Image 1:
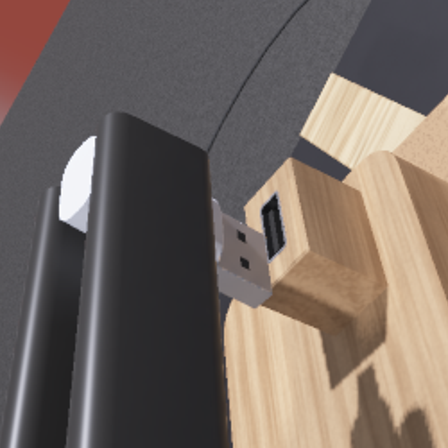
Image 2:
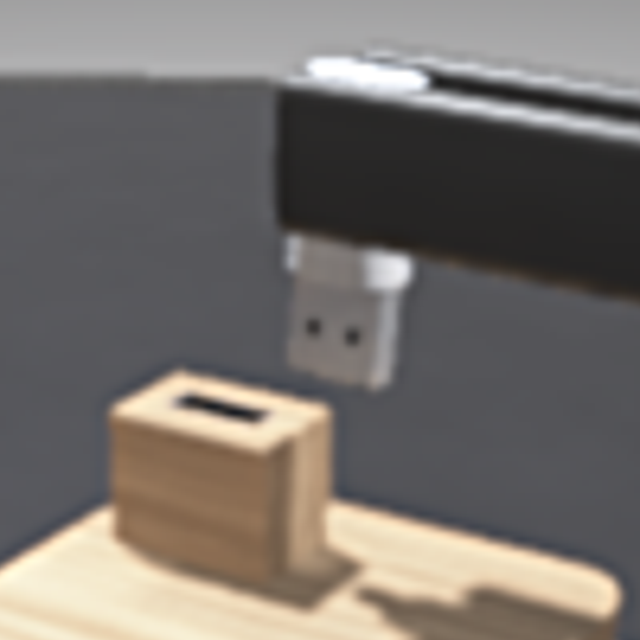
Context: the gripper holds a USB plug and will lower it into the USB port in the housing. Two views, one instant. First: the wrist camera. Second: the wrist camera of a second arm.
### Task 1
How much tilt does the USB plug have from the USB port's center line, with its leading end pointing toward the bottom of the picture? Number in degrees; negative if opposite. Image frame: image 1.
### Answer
+3

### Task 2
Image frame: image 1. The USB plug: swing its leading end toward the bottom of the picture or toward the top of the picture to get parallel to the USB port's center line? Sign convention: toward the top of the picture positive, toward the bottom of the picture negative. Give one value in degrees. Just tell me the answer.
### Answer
+3

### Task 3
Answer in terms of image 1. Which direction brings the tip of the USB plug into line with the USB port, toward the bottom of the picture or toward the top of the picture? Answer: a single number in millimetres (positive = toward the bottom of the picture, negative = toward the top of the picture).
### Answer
-7.7

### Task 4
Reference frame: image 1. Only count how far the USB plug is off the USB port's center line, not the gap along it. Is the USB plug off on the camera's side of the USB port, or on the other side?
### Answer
the camera's side

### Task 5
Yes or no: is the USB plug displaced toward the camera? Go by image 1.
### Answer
Yes

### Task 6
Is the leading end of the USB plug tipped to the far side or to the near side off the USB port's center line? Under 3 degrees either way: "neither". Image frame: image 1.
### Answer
Far side

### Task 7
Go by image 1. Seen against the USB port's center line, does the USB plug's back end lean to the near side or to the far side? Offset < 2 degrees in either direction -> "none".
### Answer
Near side

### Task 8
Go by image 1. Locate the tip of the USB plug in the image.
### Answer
(260, 271)

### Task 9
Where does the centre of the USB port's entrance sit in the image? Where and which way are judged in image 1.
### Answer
(272, 226)

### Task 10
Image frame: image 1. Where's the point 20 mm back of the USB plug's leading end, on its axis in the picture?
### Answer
(164, 221)

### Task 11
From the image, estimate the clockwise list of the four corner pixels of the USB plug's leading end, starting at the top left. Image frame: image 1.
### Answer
(247, 249), (264, 234), (274, 294), (255, 310)

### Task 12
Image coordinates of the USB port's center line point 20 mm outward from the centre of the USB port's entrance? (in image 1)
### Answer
(181, 184)

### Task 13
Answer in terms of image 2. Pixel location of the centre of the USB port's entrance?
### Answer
(220, 408)

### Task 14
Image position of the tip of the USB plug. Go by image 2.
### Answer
(338, 374)

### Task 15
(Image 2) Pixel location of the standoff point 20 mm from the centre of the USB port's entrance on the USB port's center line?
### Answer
(221, 253)

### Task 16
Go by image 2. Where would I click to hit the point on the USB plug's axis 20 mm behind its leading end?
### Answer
(354, 211)

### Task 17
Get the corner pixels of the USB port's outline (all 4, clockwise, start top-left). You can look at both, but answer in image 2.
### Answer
(168, 404), (189, 392), (273, 413), (252, 425)

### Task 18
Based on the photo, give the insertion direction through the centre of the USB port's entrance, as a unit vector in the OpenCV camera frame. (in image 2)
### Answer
[-0.01, 0.92, 0.39]

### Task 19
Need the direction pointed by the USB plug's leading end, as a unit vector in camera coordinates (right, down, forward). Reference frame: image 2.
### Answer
[-0.08, 0.94, 0.32]

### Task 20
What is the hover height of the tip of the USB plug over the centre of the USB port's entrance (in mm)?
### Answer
6.8 mm

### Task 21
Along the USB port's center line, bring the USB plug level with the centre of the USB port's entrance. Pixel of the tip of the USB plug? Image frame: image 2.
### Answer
(336, 427)

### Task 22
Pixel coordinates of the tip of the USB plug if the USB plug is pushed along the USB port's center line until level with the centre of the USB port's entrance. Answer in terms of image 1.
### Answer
(293, 285)

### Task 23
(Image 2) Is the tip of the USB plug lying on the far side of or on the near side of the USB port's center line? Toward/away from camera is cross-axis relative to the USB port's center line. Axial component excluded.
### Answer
Near side

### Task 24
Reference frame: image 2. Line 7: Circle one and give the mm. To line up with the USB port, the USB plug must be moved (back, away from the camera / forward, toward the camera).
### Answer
Back, away from the camera, 5.4 mm
